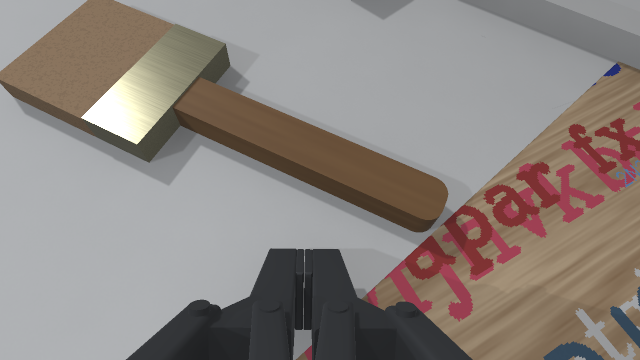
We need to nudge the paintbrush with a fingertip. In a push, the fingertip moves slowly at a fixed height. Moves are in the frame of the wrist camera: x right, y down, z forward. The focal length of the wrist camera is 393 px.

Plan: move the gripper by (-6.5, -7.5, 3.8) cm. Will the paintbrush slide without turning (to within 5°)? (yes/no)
yes

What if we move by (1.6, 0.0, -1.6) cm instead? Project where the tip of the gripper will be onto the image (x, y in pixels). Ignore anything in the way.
(356, 287)
